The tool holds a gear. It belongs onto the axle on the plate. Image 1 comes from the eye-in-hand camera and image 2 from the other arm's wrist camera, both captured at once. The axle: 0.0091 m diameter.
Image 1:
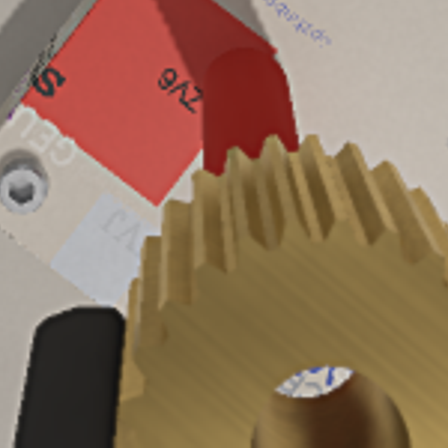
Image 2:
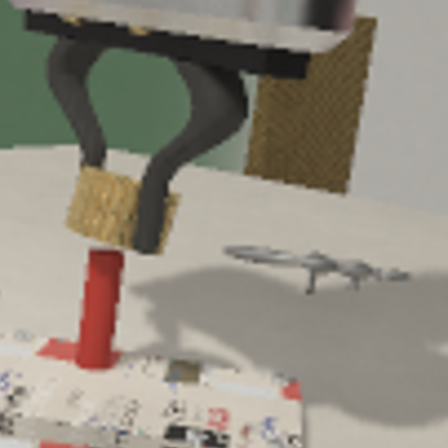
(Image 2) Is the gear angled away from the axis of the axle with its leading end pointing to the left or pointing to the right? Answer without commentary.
left
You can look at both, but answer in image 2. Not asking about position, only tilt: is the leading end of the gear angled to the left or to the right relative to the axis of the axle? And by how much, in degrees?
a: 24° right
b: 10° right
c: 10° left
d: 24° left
c
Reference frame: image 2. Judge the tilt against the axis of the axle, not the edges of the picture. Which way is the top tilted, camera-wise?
Away from the camera.
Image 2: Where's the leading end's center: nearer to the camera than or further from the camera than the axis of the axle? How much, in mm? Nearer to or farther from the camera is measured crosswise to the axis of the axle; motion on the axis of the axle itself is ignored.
nearer, 2 mm
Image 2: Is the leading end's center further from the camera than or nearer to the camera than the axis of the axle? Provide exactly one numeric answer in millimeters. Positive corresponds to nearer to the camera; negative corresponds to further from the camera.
2
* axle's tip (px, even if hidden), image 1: (265, 289)
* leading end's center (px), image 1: (302, 323)
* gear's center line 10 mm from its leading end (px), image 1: (319, 401)
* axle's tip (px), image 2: (107, 251)
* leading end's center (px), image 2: (113, 240)
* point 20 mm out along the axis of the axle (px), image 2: (117, 174)
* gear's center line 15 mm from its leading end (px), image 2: (130, 183)
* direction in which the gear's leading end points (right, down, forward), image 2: [-0.29, 0.95, 0.13]
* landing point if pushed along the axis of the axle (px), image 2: (111, 253)
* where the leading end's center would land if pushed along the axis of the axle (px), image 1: (297, 290)
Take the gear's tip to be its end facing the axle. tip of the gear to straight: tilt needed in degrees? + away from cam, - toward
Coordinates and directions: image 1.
-11°
